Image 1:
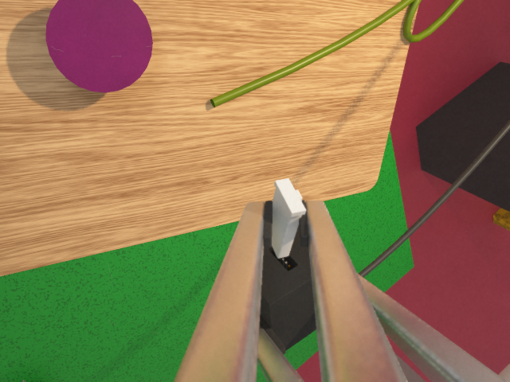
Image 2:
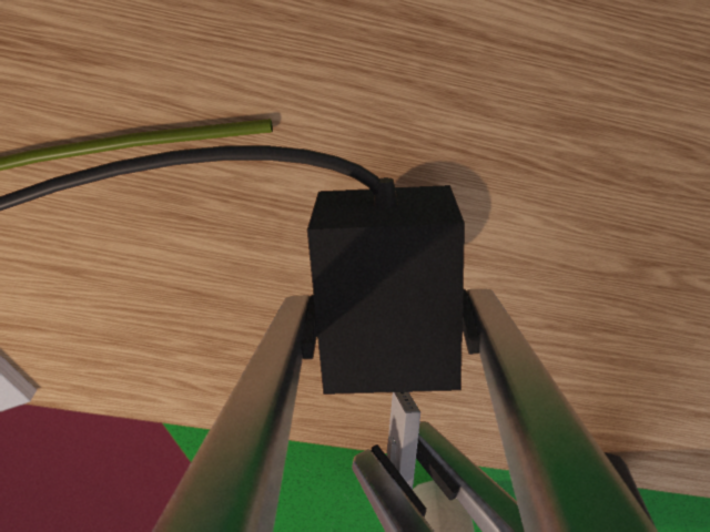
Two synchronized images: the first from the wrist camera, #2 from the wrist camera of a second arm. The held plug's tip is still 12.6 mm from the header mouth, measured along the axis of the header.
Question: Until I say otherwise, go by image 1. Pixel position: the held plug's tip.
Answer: (276, 243)
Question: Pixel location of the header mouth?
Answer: (283, 256)
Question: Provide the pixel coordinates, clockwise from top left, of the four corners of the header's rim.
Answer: (267, 249), (278, 243), (298, 265), (288, 271)
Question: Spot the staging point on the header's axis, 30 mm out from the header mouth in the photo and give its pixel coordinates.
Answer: (281, 204)
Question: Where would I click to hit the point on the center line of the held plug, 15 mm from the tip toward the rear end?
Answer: (283, 218)
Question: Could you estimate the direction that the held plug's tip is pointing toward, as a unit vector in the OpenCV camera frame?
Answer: [-0.13, 0.67, 0.73]
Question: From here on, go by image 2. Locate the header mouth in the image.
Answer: (391, 359)
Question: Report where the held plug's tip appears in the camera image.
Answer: (406, 399)
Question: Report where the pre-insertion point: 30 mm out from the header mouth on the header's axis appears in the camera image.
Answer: (394, 445)
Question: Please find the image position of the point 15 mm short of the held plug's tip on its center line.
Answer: (401, 447)
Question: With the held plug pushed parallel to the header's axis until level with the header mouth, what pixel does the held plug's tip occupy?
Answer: (405, 361)
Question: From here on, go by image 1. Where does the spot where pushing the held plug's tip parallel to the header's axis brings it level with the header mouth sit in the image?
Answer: (277, 263)
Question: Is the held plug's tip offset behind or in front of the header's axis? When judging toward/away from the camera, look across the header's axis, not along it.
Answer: In front
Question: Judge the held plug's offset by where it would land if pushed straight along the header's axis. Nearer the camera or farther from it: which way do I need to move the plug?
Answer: Farther from it.
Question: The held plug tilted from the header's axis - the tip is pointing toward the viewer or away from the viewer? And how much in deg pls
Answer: Away, 4°
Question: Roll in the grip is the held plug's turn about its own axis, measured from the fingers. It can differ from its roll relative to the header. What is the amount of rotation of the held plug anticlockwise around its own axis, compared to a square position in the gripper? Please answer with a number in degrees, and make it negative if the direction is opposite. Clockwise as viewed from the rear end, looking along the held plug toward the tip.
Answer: 22
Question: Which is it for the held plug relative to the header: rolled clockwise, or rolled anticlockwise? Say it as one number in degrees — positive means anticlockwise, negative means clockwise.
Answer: -13
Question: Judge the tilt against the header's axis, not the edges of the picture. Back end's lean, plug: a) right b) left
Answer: a
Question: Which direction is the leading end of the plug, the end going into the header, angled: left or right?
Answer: left
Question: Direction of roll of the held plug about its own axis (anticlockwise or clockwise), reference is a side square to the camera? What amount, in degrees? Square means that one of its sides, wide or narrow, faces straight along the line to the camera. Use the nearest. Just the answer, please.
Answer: Anticlockwise, 35°
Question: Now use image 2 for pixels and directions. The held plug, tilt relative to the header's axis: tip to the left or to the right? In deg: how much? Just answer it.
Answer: Right, 7°
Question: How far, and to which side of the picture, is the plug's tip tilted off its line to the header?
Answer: 7° to the right
